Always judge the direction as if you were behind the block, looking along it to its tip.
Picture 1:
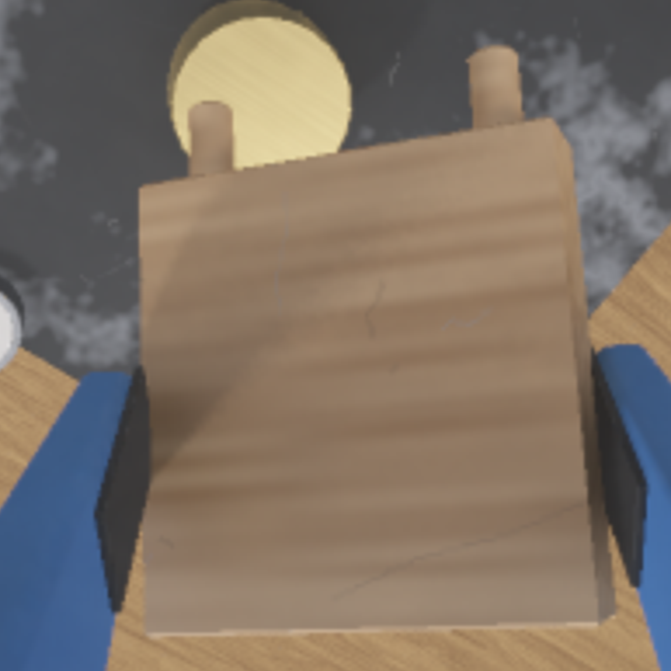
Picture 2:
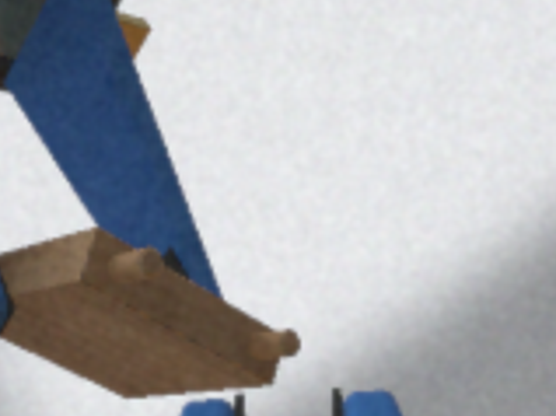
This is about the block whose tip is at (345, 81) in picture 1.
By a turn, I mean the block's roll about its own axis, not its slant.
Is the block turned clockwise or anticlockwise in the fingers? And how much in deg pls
20° anticlockwise
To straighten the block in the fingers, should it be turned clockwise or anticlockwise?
clockwise
